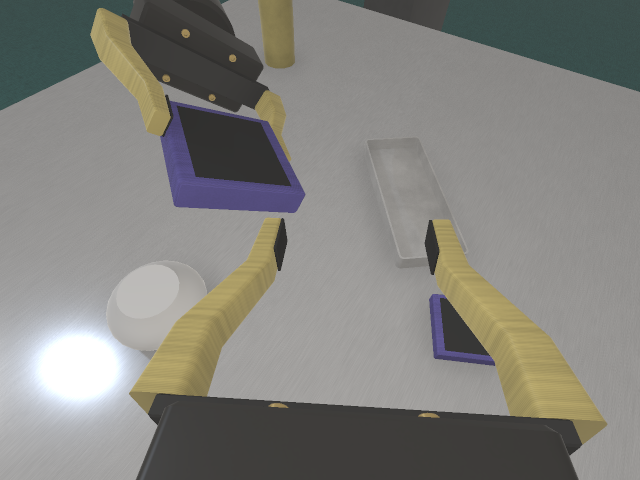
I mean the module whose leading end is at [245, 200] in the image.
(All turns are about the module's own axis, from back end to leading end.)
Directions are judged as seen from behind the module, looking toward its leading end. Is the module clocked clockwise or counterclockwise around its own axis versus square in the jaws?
clockwise
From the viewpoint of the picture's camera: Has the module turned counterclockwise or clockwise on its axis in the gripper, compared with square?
counterclockwise
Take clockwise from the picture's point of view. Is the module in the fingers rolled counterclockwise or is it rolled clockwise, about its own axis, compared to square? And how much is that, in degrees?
counterclockwise, 11.7 degrees
